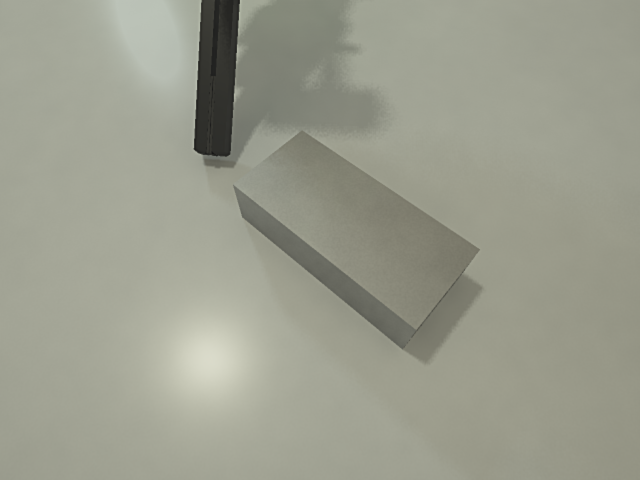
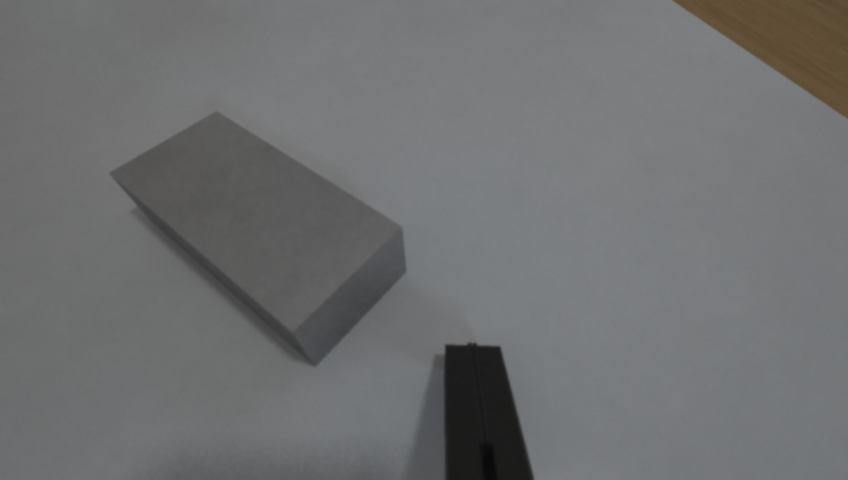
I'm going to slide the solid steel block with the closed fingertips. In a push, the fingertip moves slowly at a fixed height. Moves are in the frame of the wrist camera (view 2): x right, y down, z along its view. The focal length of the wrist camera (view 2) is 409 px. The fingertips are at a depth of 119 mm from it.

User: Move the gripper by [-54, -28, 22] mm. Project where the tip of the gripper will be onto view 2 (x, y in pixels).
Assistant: [306, 258]

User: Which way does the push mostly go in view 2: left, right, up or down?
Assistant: left

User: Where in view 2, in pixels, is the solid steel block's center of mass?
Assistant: [259, 222]

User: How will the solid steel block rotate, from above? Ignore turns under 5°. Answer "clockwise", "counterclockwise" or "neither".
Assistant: neither
